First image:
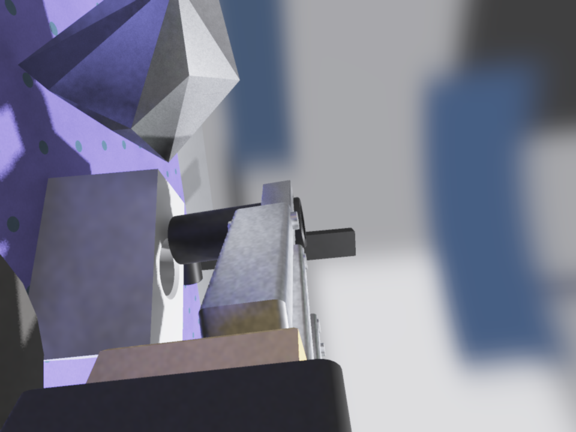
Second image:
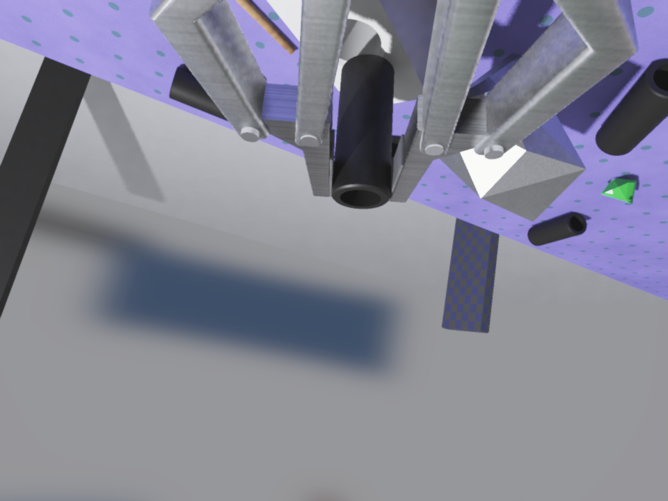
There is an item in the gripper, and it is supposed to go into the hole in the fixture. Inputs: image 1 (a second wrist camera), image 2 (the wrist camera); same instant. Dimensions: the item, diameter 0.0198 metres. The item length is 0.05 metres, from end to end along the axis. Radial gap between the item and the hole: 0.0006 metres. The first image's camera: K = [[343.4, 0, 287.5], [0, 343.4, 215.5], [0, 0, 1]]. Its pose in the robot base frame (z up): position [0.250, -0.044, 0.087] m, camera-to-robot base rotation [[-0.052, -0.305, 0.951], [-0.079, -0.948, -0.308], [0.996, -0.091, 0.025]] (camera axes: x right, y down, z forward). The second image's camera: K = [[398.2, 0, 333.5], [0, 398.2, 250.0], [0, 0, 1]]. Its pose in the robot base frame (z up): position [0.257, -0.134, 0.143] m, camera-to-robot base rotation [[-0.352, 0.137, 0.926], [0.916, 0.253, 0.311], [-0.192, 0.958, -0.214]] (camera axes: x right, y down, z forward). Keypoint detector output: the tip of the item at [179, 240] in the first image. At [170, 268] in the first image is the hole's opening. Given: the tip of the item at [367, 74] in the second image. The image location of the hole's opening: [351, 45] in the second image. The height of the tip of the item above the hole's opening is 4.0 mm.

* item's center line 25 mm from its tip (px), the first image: [239, 231]
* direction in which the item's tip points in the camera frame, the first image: [-0.98, 0.15, 0.10]
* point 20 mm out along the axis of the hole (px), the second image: [341, 94]
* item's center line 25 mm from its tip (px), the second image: [364, 132]
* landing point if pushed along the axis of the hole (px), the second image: [369, 64]
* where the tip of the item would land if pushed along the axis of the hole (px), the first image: [169, 241]
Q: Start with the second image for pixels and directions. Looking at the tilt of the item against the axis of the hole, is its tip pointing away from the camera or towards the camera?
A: away
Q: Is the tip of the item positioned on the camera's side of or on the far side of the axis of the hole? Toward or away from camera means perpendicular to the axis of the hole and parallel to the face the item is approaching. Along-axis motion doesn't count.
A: far side
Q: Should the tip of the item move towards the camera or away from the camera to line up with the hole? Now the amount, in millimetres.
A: 7.7 mm towards
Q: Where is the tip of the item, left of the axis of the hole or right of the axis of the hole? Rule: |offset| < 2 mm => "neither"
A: right
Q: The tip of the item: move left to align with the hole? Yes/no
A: yes
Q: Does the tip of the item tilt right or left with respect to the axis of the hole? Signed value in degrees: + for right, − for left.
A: -7
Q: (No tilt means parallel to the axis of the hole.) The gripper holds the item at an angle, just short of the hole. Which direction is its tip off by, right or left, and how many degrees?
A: Left, 7 degrees
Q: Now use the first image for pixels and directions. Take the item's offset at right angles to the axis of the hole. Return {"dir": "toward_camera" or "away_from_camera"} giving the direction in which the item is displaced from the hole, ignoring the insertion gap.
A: {"dir": "away_from_camera"}
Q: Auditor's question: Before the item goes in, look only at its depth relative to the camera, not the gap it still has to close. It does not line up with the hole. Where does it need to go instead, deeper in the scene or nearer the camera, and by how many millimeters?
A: Nearer the camera, 1.0 mm
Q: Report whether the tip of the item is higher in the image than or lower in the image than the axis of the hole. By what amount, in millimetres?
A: 10.9 mm higher
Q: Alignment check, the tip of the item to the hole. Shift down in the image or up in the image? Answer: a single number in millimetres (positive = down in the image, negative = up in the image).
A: 10.9
